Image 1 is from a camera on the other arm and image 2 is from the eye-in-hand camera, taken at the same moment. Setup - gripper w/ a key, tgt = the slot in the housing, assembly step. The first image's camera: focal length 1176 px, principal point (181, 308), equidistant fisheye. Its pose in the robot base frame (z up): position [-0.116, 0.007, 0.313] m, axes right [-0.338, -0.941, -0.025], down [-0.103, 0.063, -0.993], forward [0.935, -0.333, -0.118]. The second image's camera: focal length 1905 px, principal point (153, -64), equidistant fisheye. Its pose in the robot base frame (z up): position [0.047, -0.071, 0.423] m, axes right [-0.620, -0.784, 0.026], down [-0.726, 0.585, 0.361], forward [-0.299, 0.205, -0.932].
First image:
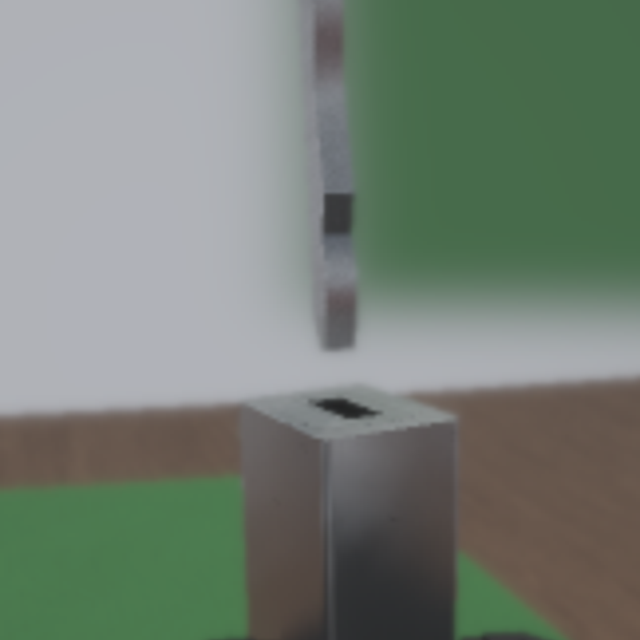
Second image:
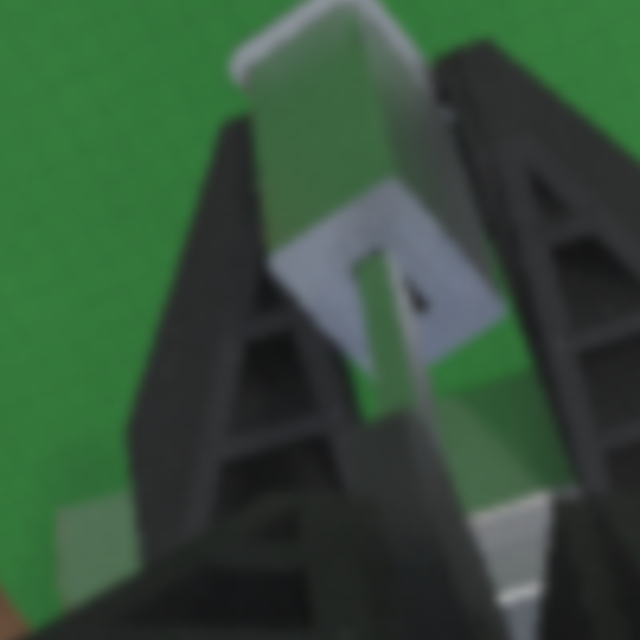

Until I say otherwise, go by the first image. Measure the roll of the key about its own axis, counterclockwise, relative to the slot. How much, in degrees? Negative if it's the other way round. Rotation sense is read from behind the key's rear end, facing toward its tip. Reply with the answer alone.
-14
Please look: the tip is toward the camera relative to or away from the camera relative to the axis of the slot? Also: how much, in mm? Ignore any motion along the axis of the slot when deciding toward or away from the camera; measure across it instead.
away, 4 mm
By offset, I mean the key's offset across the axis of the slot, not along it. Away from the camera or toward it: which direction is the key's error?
Away from the camera.
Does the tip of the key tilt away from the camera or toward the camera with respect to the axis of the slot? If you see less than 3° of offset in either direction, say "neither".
toward
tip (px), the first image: (337, 350)
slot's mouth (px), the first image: (344, 408)
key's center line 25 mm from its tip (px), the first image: (324, 63)
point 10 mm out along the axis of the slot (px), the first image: (340, 289)
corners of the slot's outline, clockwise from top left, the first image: (306, 402), (340, 398), (383, 415), (348, 420)
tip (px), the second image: (384, 279)
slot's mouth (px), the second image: (389, 287)
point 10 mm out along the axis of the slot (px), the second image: (404, 358)
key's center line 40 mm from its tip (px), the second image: (438, 556)
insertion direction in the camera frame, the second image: [-0.01, -0.38, 0.92]
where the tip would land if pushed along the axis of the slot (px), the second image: (378, 250)
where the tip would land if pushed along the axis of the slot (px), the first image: (339, 399)
